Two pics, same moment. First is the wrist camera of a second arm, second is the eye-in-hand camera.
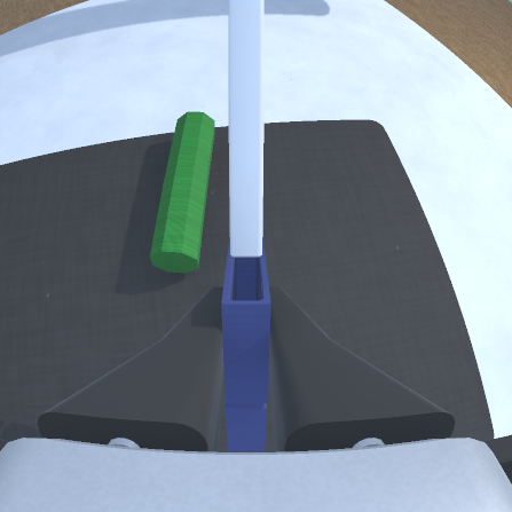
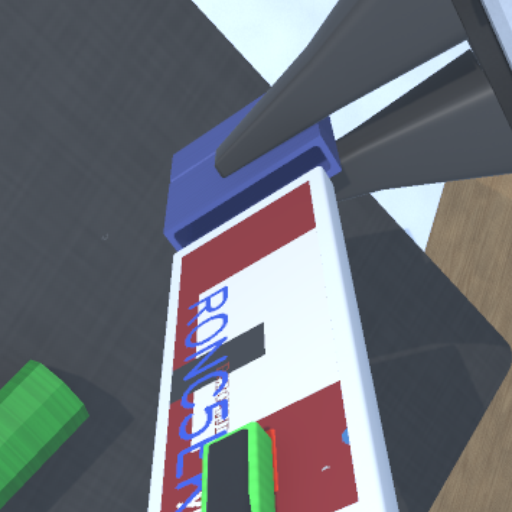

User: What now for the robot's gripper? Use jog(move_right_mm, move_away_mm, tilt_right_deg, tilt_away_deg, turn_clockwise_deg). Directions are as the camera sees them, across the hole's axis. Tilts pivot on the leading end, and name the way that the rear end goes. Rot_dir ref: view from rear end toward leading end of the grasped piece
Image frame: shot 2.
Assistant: jog(0.0, 0.0, 0, 0, 0)
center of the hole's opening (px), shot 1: (246, 262)
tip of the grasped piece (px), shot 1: (246, 228)
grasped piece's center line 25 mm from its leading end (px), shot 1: (246, 140)
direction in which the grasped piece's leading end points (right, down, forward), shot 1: [0.00, 0.91, 0.41]
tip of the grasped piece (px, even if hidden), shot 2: (250, 221)
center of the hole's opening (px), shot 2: (249, 203)
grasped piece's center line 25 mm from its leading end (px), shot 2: (252, 270)
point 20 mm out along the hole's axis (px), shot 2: (251, 238)
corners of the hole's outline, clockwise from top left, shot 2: (172, 235), (317, 144), (332, 168), (188, 256)
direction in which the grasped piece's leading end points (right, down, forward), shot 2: [0.04, -0.66, 0.75]
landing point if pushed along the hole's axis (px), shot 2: (249, 203)
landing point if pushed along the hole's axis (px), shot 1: (246, 262)
